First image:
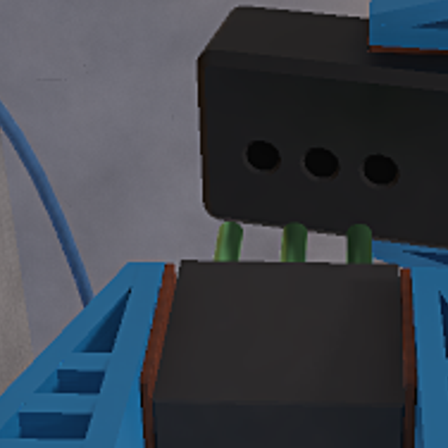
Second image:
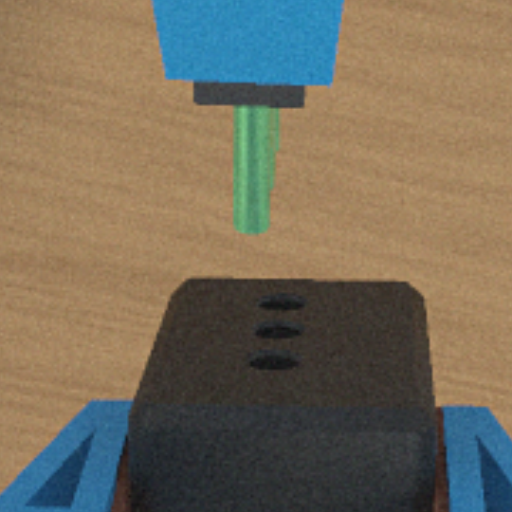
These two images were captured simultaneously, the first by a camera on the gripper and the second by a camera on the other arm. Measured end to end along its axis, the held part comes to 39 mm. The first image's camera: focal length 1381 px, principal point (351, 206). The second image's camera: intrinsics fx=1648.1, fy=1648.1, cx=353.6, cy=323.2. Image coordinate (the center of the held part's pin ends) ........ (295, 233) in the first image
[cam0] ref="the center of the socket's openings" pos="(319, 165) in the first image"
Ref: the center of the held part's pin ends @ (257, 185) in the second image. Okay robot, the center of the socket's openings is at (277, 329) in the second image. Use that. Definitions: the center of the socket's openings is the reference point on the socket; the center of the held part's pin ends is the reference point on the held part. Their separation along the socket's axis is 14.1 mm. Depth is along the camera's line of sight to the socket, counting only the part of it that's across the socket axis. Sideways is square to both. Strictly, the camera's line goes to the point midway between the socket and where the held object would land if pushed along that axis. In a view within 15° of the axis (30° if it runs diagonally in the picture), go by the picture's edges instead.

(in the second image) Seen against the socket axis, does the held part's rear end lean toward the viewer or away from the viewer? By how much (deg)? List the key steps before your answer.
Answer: If it were straight, the held part would be seen about 75° from end-on
It's seen about 63° from end-on
Its rear end leans 75 - 63 = 12° toward the viewer, so its tip points away from the viewer
Answer: toward, 12°
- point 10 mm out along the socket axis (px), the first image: (301, 203)
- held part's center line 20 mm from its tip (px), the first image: (287, 327)
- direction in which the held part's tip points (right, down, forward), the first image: [0.01, -0.51, 0.86]
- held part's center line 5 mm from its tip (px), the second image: (258, 135)
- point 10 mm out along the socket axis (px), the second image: (277, 228)
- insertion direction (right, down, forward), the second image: [-0.02, 0.94, 0.34]
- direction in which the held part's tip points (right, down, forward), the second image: [-0.04, 0.85, 0.52]
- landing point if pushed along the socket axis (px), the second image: (258, 329)
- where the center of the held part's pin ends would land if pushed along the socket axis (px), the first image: (320, 177)

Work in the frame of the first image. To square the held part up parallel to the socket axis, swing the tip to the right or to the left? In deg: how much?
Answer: right, 10°

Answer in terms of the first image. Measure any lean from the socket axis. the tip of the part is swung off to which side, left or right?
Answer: left

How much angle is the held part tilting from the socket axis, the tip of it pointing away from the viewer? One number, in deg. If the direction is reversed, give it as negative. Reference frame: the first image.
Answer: +5

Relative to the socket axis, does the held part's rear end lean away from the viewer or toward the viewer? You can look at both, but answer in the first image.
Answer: toward
